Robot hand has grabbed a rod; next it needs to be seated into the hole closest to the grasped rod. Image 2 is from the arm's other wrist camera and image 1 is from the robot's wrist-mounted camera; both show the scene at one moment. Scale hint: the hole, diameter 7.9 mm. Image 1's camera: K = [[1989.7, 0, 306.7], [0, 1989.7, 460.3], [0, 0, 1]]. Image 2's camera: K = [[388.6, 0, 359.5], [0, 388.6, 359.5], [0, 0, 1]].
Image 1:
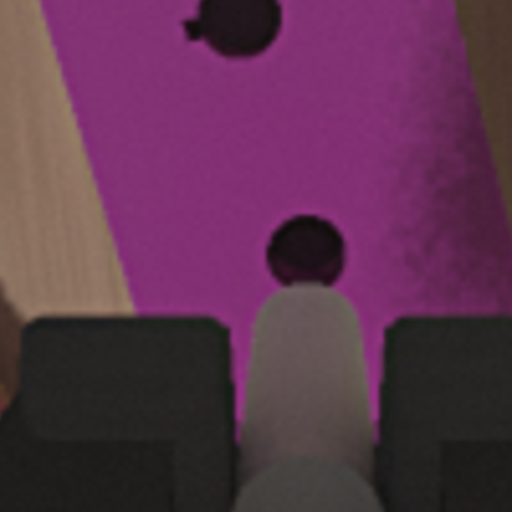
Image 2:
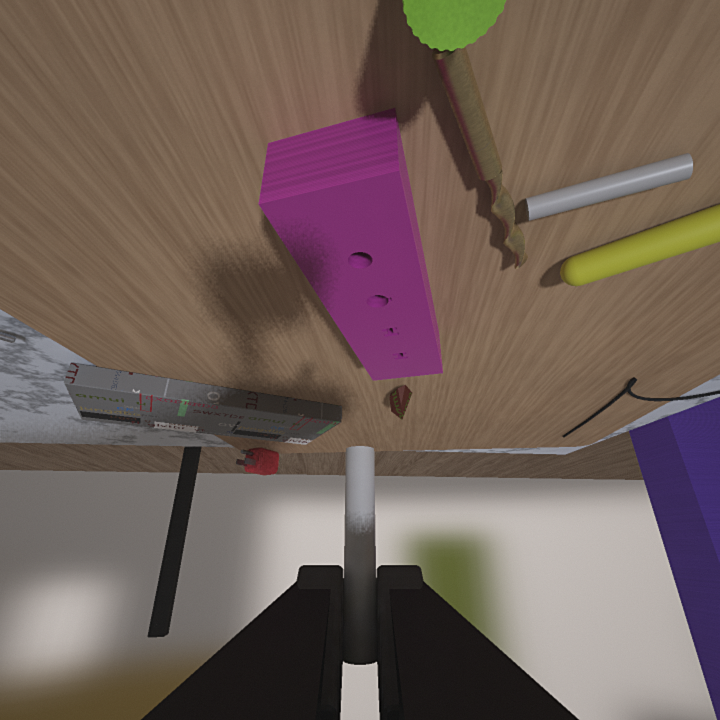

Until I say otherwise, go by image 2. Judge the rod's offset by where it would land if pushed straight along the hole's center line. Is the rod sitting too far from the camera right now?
Yes

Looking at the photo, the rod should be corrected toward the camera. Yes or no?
Yes

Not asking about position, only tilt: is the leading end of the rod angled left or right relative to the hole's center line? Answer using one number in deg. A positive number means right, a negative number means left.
0

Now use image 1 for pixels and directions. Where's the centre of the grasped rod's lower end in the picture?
(307, 336)

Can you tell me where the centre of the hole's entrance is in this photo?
(306, 254)

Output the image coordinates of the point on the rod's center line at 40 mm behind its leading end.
(307, 501)

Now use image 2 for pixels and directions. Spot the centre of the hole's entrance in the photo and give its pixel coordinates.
(360, 260)

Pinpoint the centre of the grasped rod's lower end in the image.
(360, 449)

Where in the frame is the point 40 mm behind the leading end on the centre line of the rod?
(360, 632)

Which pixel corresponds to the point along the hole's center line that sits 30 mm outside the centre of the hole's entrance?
(360, 343)

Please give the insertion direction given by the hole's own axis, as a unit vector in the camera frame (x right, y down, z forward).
[0.00, -0.90, 0.43]

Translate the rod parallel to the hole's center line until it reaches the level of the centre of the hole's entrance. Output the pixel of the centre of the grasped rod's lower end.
(360, 269)

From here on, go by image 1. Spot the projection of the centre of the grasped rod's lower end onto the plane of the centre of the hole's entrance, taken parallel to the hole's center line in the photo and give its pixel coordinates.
(307, 210)
